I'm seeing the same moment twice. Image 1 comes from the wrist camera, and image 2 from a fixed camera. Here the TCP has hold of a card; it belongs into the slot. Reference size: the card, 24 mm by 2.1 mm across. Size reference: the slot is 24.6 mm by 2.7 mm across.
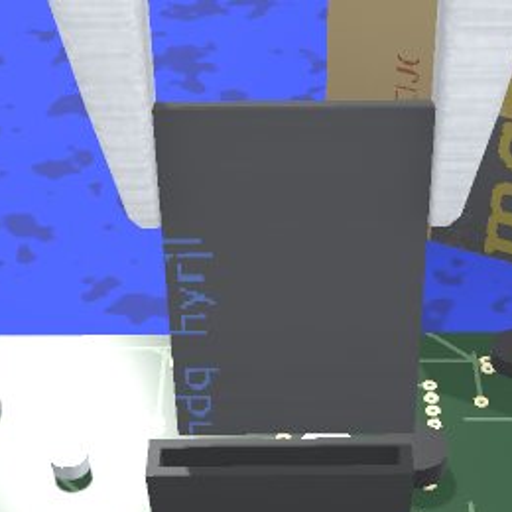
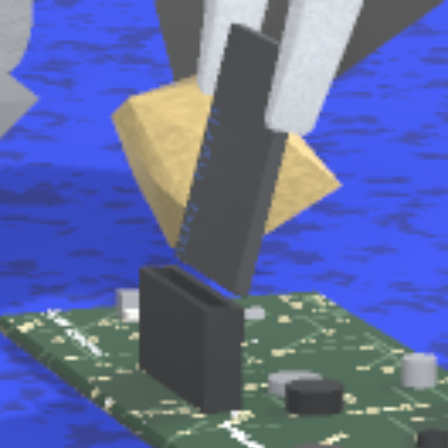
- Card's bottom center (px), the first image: (296, 430)
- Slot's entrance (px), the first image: (279, 456)
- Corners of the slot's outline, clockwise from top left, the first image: (160, 447), (399, 445), (400, 464), (158, 466)
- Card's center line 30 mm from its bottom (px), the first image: (293, 127)
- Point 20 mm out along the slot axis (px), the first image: (275, 297)
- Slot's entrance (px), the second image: (190, 287)
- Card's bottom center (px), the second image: (210, 276)
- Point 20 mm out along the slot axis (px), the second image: (192, 137)
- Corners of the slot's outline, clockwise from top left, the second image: (151, 268), (170, 267), (231, 306), (211, 308)
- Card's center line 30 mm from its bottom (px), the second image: (265, 53)
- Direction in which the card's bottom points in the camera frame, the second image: [-0.21, 0.94, 0.27]
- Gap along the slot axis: 1.6 mm
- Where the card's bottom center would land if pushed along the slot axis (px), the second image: (209, 288)
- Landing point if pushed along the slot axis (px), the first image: (296, 441)
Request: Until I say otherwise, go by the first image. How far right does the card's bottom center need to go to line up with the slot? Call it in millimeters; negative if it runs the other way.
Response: -1.7
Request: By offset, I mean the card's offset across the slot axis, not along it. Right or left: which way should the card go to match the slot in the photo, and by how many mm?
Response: Left, 1.7 mm
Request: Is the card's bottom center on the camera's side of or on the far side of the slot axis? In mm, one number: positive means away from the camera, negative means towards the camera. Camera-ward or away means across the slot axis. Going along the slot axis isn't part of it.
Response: +2.1
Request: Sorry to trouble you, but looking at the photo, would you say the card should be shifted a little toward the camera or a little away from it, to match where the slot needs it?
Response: toward
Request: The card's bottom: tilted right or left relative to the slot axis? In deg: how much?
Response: Left, 0.3 deg
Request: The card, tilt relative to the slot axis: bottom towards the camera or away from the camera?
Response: Towards
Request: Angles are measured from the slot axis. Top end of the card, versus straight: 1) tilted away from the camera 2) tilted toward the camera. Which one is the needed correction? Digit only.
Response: 2
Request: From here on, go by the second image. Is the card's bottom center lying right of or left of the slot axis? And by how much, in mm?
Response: Right, 2.6 mm
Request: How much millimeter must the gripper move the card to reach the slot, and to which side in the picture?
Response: 2.6 mm to the left
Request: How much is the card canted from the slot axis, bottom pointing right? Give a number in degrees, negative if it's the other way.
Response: -13.2
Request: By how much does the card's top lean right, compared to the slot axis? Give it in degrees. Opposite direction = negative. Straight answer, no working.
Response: +13.2
